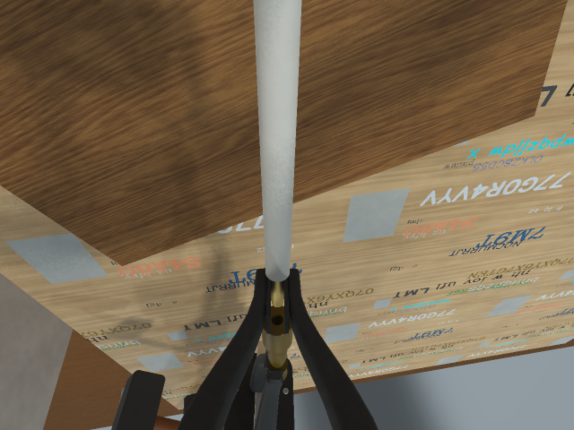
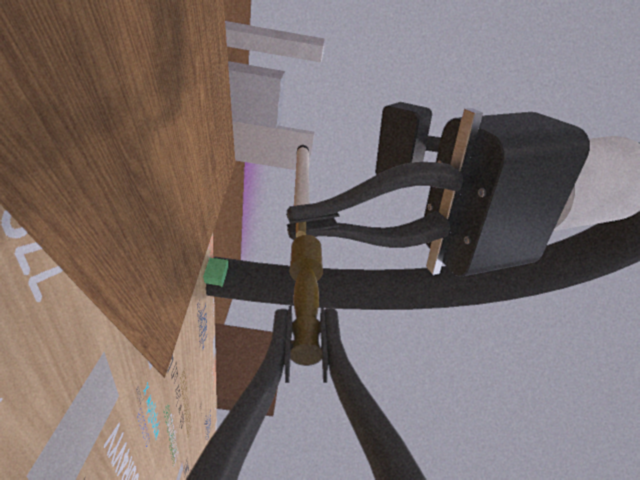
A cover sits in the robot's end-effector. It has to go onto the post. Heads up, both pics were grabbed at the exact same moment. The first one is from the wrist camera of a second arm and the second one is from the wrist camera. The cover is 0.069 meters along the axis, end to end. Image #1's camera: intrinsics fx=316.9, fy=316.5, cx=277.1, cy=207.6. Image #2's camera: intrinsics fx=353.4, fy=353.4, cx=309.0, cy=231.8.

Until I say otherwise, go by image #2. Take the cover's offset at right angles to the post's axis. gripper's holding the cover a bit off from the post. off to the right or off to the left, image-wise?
to the right

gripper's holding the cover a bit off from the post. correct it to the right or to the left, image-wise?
to the left

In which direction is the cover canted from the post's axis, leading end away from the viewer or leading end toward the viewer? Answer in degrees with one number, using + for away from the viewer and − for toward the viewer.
0

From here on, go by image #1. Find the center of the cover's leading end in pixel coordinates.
[277, 319]

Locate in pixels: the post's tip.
[277, 301]

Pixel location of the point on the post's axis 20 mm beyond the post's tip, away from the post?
[277, 321]

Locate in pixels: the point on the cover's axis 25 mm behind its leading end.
[277, 341]

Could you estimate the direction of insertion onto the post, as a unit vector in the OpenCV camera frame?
[0.00, -0.73, -0.69]

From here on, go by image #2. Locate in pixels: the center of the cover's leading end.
[306, 247]

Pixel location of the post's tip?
[300, 235]

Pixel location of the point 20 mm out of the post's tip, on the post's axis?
[300, 256]

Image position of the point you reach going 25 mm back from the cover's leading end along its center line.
[306, 277]

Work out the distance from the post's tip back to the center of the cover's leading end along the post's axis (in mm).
11.5

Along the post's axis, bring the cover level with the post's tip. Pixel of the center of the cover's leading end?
[306, 235]

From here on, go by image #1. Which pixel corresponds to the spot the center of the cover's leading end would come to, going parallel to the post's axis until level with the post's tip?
[277, 307]

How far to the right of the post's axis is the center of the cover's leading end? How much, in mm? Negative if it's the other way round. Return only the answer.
-0.1
